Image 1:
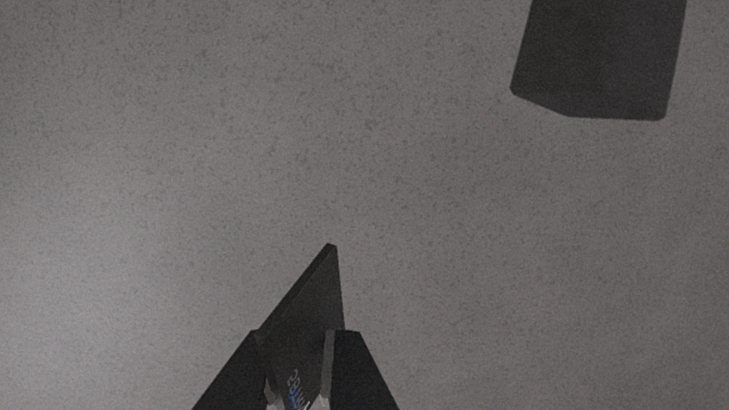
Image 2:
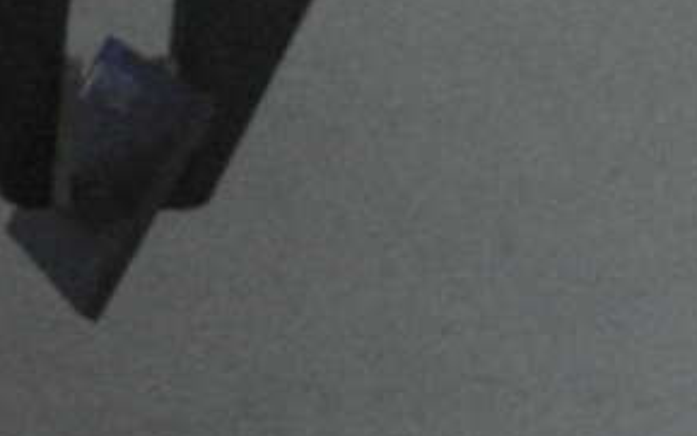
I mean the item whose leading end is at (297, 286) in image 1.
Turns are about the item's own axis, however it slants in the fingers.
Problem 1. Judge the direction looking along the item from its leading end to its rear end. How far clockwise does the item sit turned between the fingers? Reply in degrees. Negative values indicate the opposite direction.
25
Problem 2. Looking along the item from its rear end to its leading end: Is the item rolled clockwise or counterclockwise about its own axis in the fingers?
counterclockwise
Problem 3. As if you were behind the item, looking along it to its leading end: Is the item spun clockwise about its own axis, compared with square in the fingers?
no
